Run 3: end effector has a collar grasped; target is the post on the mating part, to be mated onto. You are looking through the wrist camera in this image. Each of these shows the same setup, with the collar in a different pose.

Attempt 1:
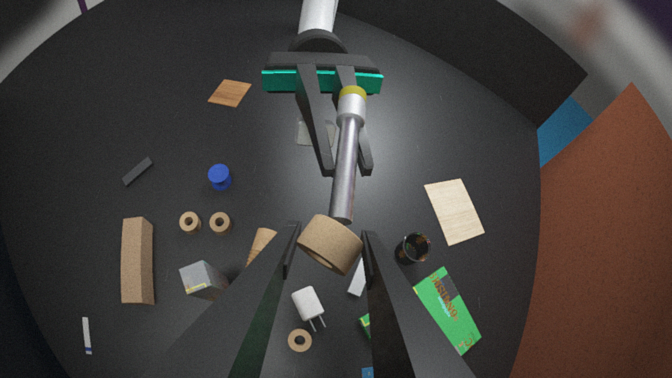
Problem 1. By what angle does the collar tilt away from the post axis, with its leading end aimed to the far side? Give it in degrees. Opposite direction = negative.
-1
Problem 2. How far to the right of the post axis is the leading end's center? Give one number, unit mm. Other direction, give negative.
0.1
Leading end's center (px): (338, 232)
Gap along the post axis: 6.6 mm

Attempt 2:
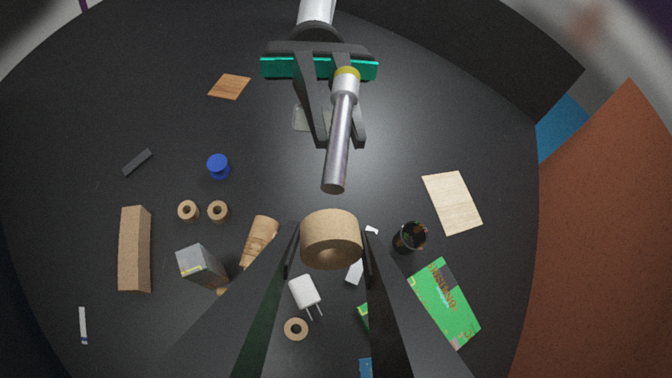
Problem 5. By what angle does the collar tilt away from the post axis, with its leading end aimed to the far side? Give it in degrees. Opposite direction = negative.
18
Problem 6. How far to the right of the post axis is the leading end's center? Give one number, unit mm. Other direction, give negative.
0.6
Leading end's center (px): (329, 227)
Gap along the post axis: 18.8 mm

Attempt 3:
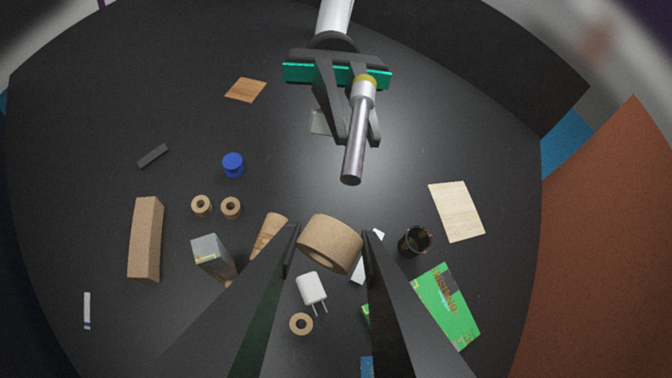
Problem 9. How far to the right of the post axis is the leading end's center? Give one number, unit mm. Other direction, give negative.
-2.2
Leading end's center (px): (337, 231)
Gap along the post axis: 33.0 mm

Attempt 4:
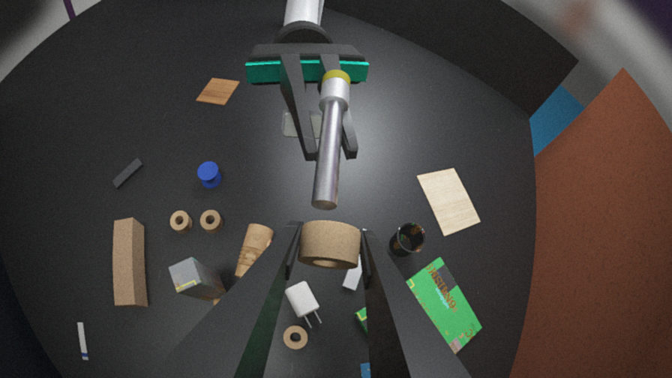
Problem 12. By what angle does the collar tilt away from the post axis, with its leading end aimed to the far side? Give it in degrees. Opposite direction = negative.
0
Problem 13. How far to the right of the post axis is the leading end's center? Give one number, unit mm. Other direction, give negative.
4.3
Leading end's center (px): (331, 231)
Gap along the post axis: 10.6 mm
